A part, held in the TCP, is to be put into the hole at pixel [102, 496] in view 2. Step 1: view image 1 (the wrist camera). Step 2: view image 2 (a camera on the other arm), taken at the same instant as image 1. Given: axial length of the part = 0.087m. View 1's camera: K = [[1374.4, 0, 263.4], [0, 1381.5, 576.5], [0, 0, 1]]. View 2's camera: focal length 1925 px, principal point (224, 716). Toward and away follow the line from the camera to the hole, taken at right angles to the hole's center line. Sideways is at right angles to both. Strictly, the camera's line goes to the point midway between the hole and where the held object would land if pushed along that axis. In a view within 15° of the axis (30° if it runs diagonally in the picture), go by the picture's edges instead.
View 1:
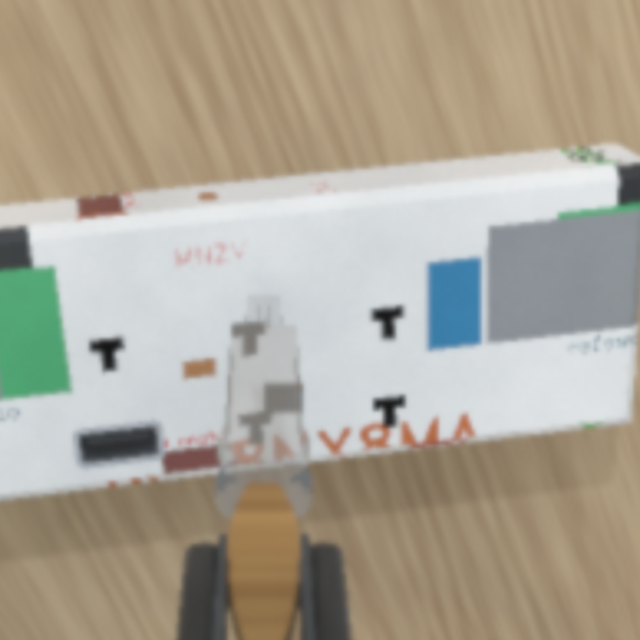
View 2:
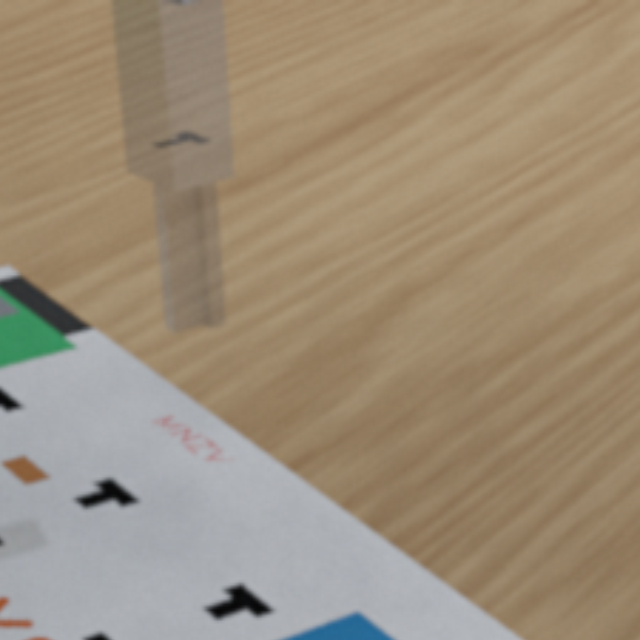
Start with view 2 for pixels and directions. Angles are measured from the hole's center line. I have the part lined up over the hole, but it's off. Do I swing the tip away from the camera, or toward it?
Away from the camera.

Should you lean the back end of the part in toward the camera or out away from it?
toward

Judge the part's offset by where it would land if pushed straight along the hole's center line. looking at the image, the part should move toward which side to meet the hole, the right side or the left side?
the left side

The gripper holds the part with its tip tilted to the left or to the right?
The tip is tilted to the right.

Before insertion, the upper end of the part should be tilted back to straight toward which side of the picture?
Right

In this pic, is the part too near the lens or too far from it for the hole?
Too far
